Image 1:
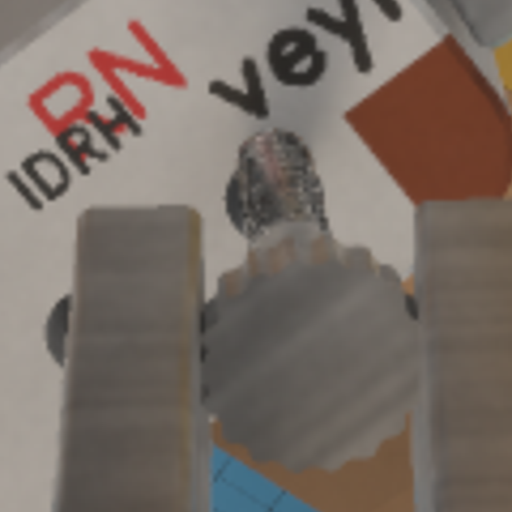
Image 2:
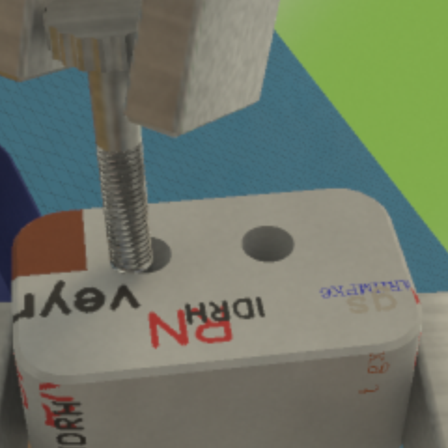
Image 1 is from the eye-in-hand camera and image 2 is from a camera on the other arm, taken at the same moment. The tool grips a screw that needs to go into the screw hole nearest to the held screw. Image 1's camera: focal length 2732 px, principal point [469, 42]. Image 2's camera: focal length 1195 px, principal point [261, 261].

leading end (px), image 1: [274, 163]
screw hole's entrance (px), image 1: [274, 199]
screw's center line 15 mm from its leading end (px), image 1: [295, 273]
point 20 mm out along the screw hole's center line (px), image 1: [271, 336]
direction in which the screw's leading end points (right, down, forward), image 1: [-0.13, -0.29, 0.95]
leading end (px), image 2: [131, 261]
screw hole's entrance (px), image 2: [144, 254]
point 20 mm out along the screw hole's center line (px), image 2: [134, 77]
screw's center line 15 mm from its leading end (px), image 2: [116, 123]
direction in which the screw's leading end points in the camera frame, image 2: [0.01, 0.77, 0.64]
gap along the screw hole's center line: 0.9 mm
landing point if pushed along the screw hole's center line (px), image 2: [132, 268]
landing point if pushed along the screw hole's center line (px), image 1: [274, 158]
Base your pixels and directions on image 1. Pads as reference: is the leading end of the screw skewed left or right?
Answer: left
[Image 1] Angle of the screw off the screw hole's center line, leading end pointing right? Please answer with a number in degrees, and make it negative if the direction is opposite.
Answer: -4
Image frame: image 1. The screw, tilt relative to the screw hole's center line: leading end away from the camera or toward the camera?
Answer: toward
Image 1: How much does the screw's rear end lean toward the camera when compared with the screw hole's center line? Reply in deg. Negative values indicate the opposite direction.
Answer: -3
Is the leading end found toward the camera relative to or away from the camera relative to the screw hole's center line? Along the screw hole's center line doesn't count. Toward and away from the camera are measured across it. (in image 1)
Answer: toward
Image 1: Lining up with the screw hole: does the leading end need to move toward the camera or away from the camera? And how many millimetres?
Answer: 2.2 mm away
